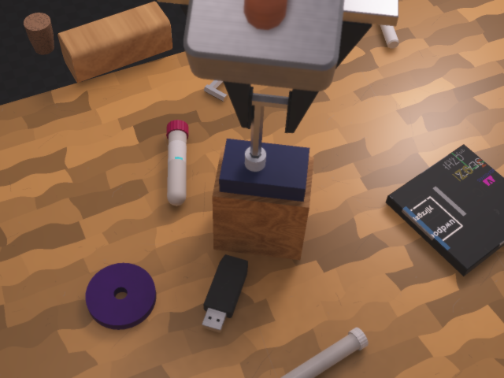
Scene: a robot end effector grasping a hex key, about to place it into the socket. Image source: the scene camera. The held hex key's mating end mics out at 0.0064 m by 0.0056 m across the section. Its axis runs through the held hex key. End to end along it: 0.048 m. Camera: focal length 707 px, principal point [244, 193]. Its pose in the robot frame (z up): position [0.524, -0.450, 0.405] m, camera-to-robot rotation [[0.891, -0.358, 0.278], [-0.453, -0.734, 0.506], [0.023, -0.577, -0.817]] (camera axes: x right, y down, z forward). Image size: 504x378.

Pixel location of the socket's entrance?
[255, 154]
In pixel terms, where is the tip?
[255, 152]
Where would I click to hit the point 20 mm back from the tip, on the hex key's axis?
[256, 129]
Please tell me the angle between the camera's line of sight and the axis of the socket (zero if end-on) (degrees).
38
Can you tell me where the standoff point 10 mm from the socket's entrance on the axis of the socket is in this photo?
[256, 143]
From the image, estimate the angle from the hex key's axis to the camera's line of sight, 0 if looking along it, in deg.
39
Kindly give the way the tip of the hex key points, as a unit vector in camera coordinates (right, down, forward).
[-0.02, 0.58, 0.82]
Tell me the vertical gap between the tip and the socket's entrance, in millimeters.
1.8
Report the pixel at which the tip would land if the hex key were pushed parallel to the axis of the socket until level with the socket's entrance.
[255, 154]
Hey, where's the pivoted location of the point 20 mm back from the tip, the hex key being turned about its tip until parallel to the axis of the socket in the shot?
[256, 129]
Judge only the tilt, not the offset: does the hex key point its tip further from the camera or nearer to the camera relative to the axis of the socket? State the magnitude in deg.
0°
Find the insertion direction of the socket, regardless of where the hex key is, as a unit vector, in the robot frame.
[0.00, 0.00, -1.00]
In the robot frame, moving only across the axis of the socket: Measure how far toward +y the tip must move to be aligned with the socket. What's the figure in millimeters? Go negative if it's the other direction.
0.2
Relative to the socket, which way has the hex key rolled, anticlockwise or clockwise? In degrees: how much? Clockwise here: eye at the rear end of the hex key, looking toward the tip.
0°
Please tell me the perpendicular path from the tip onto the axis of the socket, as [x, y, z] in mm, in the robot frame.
[0.1, 0.2, 0.0]
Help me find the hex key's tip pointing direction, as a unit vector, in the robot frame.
[0.00, 0.00, -1.00]
